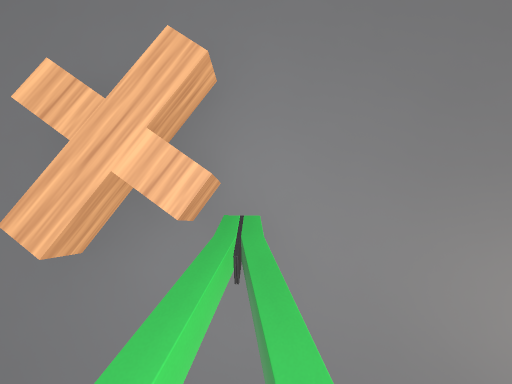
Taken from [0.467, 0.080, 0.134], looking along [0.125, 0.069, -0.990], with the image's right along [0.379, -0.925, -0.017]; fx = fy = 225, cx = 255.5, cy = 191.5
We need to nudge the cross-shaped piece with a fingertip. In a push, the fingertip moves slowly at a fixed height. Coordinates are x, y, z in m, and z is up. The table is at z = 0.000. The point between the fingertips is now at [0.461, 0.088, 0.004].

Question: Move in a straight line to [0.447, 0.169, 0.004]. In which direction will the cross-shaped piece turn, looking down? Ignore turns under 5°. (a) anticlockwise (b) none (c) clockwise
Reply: c
